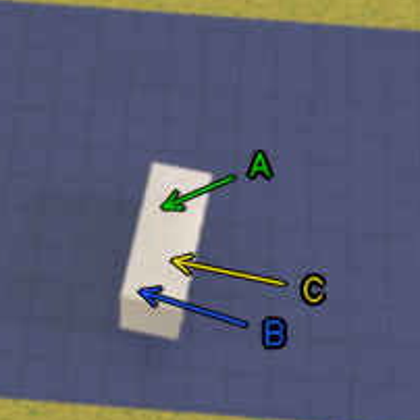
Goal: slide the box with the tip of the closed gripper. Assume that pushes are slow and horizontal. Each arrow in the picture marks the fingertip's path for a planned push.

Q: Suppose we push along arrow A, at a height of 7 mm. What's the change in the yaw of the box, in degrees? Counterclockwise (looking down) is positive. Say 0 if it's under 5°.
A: 18
